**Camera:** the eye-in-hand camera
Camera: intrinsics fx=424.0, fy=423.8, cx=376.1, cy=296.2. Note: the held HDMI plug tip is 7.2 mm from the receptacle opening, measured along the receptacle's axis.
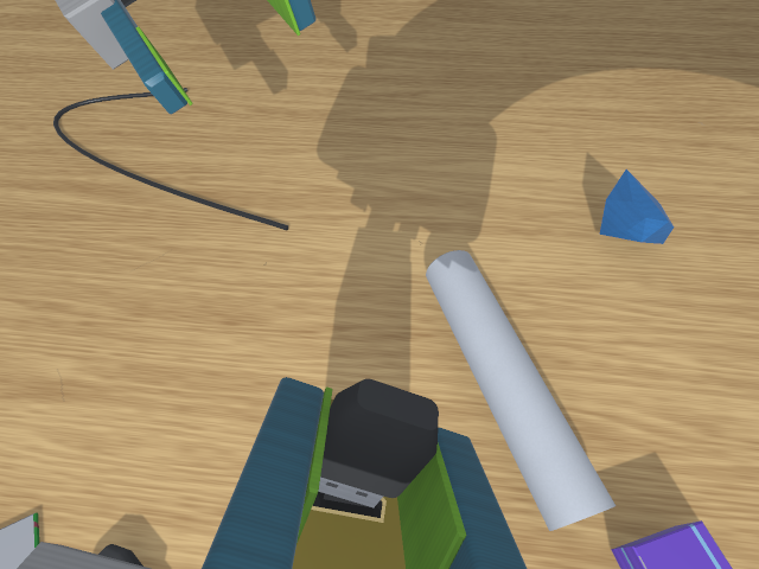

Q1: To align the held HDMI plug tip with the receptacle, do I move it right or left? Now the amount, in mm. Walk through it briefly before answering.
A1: Tip at (342, 487), receptacle at (348, 499)
Gap along the axis ≈ 7.2 mm
Pushed straight in, it lands at (344, 498)
Its miss has a component of 3.8 px left
Scale that way ≈ 4.67 px/mm
Offset = 3.8 / 4.67 = 0.8 mm
=> right, 0.8 mm
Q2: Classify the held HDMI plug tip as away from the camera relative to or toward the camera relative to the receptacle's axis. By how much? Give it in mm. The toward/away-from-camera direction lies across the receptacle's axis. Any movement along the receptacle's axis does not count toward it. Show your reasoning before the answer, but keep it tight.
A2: Tip at (342, 487), receptacle at (348, 499)
Gap along the axis ≈ 7.2 mm
Pushed straight in, it lands at (344, 498)
Its miss has a component of 2.1 px away from the camera
Scale that way ≈ 4.87 px/mm
Offset = 2.1 / 4.87 = 0.4 mm
=> away, 0.4 mm
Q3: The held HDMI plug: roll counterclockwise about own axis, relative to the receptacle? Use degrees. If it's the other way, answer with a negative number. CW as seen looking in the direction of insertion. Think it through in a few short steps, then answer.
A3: Across its tip, its midline runs from (310, 478) to (374, 497)
Matched to the receptacle, that would run from (310, 477) to (374, 497)
So it's rolled about 0°
=> 0
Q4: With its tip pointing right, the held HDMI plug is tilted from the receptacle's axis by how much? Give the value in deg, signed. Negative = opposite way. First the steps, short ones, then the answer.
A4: Tip at (342, 487)
30 mm back along its center line: (396, 406)
If it were straight, that would be at (330, 426)
The difference has a component of 69.6 px right
At about 6.43 px/mm, that's 69.6 / 6.43 = 10.8 mm
Its back end leans asin(10.8 / 30) = 21° that way, so its tip points left
=> -21
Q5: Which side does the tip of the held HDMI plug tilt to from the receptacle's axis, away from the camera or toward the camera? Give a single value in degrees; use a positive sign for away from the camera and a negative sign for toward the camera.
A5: -3
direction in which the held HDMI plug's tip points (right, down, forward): [-0.34, 0.71, 0.62]
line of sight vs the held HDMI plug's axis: 29°
